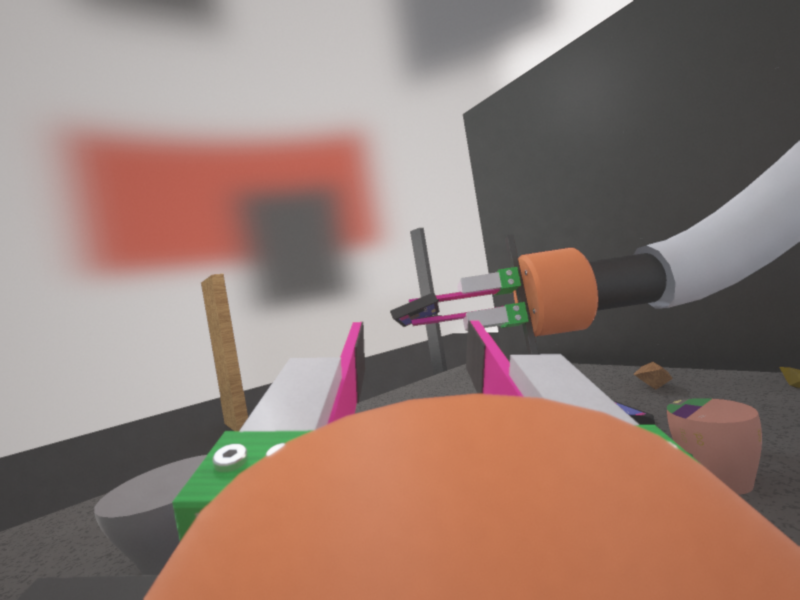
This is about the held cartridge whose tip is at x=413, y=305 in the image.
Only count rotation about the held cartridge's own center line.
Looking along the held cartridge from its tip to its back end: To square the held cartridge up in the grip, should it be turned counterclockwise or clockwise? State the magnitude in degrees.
Clockwise, 14°
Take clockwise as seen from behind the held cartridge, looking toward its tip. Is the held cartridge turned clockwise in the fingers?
Yes
